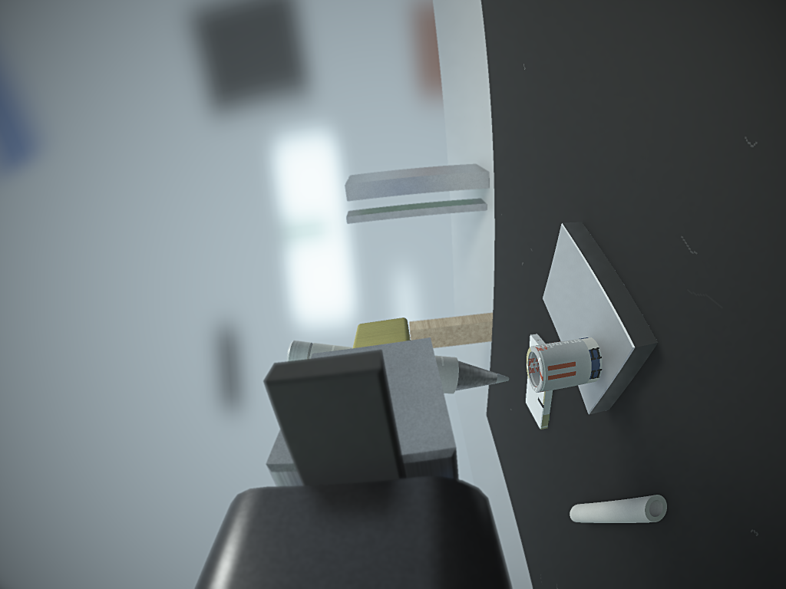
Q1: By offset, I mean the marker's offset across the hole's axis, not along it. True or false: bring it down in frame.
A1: False

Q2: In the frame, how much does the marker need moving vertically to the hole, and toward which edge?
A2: 2.5 mm, toward the top edge

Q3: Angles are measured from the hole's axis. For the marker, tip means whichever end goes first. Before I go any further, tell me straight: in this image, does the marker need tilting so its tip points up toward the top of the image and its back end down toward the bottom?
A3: Yes

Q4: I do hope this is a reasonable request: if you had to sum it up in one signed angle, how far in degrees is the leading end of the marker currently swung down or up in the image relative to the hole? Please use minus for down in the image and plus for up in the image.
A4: -11°

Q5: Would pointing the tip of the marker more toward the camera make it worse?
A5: No
